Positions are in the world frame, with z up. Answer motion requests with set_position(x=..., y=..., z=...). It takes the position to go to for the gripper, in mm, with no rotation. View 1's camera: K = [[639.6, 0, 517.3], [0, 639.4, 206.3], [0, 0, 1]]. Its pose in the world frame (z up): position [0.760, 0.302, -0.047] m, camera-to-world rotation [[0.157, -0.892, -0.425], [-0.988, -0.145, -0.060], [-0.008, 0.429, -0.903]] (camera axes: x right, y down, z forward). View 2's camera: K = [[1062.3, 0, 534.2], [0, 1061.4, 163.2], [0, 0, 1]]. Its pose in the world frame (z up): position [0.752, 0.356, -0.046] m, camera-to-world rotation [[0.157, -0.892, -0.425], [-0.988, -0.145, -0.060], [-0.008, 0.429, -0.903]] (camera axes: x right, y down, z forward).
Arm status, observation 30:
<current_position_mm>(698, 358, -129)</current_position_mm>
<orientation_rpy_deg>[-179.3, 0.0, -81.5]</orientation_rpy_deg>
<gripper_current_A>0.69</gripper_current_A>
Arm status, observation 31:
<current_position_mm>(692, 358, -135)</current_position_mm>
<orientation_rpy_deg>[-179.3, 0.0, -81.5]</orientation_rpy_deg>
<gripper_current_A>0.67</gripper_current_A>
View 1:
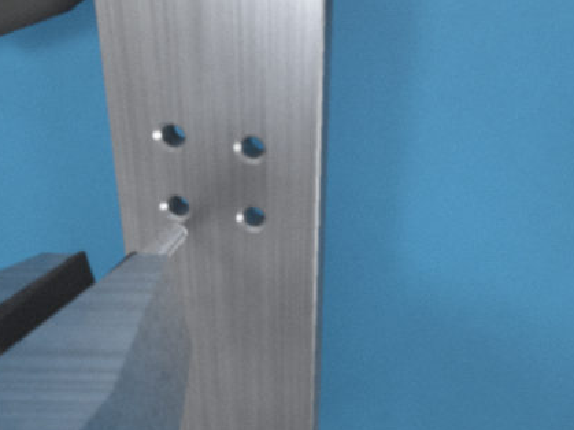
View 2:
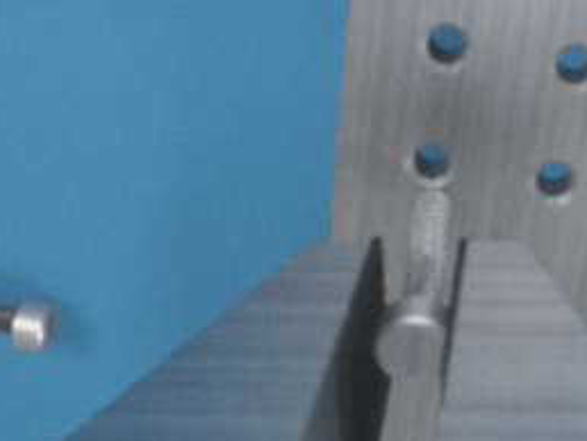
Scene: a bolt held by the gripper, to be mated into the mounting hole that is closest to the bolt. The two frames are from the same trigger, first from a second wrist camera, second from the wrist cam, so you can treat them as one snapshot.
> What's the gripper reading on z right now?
-135

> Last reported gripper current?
0.67 A

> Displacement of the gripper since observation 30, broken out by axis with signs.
(-6, 0, -6)

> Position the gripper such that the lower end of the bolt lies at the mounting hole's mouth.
set_position(x=696, y=359, z=-137)
